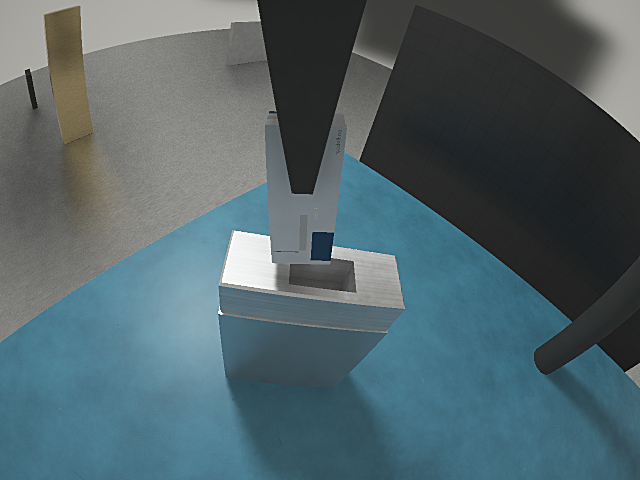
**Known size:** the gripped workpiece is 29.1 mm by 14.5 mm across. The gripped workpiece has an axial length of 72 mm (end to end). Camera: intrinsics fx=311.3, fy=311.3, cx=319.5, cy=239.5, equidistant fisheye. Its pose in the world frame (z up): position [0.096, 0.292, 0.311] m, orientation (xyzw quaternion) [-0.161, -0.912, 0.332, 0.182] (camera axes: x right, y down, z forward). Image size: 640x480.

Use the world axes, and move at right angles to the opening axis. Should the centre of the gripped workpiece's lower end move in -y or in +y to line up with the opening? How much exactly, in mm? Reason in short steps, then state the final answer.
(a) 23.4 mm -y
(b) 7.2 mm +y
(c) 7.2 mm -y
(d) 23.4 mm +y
Move right ≈ 14.2 mm, along [-0.78, 0.63, 0.00]
Move away from the camera ≈ 2.2 mm, along [-0.63, -0.78, 0.00]
y: 14.2 × 0.63 + 2.2 × -0.78 = 7.2 mm
Final answer: b

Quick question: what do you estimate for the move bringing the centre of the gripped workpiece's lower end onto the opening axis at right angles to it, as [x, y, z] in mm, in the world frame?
[-12.4, 7.2, 0.0]

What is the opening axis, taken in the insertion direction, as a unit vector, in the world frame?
[0.00, 0.00, -1.00]

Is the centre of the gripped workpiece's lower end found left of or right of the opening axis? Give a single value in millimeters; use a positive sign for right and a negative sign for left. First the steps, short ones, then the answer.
Lower end at (301, 253), opening at (323, 272)
Gap along the axis ≈ 11.3 mm
Pushed straight in, it lands at (297, 266)
Its miss has a component of 26.1 px left
Scale that way ≈ 1.84 px/mm
Offset = 26.1 / 1.84 = 14.2 mm
Final answer: -14.2

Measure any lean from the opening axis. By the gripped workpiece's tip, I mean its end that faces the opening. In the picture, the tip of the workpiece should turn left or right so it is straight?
left

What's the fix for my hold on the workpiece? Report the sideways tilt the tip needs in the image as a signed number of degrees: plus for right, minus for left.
-10°
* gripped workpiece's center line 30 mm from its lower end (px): (302, 207)
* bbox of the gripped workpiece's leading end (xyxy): [271, 242, 330, 264]
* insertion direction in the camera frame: [-0.23, 0.66, 0.71]
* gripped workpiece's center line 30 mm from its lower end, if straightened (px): (313, 210)
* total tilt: 10°
